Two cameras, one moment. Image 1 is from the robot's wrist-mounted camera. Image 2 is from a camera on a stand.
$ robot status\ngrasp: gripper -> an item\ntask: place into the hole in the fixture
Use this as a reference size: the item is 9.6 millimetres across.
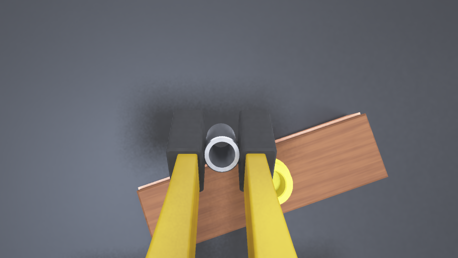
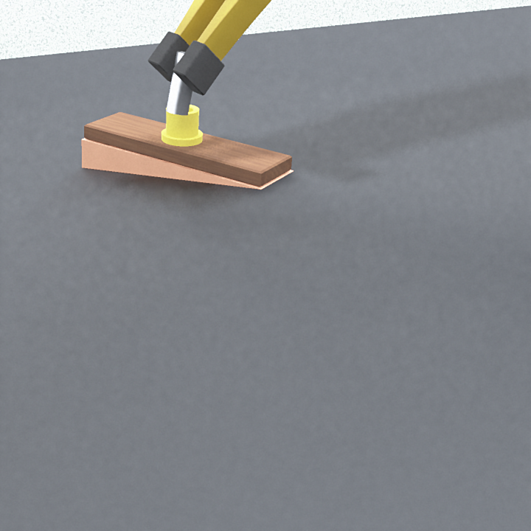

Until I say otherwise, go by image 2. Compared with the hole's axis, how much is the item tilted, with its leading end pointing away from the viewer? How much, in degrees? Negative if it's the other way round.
-7.7

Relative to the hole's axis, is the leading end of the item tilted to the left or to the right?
Left

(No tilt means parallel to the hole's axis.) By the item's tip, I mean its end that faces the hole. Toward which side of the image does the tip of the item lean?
Left

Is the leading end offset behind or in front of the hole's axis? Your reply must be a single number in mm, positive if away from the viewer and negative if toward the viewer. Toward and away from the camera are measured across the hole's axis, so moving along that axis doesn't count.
-25

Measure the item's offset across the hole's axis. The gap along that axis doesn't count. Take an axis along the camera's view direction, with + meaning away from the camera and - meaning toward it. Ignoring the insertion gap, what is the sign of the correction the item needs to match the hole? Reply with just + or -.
+
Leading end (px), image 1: (220, 137)
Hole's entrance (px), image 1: (272, 184)
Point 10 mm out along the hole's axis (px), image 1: (276, 188)
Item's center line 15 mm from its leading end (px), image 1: (221, 146)
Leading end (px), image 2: (177, 112)
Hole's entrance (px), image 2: (182, 108)
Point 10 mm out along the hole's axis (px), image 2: (183, 87)
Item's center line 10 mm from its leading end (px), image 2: (181, 90)
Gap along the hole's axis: 6 mm
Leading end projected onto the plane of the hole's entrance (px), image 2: (176, 125)
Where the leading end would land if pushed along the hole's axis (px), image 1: (220, 137)

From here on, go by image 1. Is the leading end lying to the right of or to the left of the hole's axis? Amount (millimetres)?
Left, 18 mm

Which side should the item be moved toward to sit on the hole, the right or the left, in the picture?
right

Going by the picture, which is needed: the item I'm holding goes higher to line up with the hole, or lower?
lower
